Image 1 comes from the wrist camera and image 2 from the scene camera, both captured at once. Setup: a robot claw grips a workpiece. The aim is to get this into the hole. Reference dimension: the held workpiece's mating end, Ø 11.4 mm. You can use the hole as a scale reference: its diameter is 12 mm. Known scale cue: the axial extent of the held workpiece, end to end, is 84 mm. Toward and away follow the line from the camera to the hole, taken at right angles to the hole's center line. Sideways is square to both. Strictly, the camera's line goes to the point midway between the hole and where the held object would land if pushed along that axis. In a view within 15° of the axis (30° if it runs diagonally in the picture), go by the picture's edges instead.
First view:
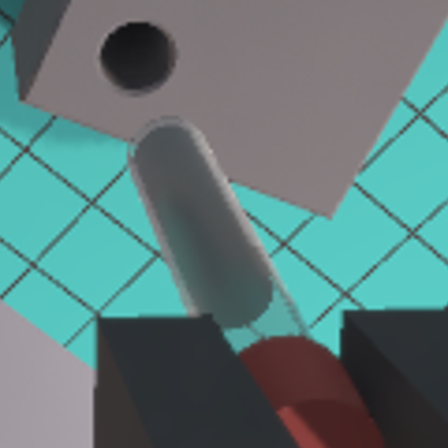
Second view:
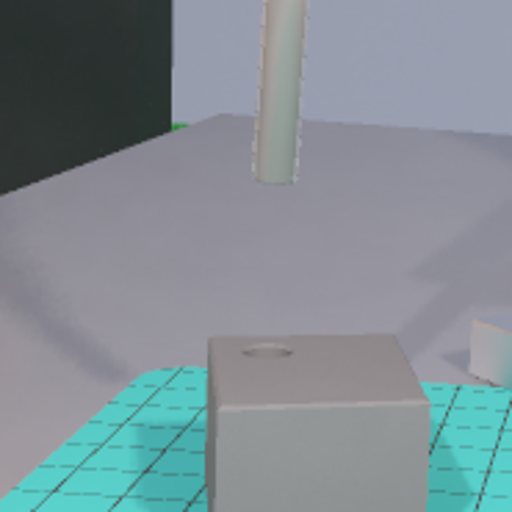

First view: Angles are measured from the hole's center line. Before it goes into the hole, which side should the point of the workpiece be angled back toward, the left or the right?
It should be angled back toward the right.

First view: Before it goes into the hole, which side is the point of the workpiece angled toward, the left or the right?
It's angled toward the left.

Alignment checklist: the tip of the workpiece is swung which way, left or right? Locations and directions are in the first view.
left
